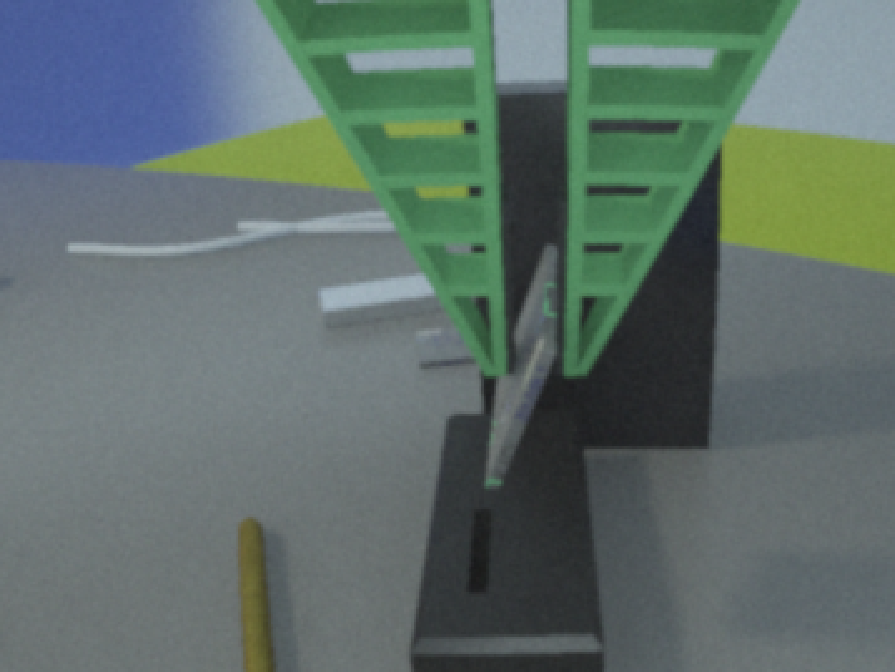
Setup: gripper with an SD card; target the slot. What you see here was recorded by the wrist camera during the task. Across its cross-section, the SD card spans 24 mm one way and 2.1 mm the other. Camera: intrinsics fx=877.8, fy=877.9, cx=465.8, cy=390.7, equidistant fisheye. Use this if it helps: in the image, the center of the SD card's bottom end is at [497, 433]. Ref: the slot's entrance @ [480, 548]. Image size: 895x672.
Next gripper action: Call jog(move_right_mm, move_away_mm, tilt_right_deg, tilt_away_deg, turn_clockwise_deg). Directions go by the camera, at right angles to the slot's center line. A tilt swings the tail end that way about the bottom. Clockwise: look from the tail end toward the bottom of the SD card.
jog(-4.3, -1.3, -16, 22, -1)
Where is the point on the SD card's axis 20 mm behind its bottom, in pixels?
[528, 352]
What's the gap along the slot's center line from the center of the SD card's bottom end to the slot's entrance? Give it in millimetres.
23.1 mm
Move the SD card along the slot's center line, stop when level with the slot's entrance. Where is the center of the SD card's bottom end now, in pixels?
[503, 542]
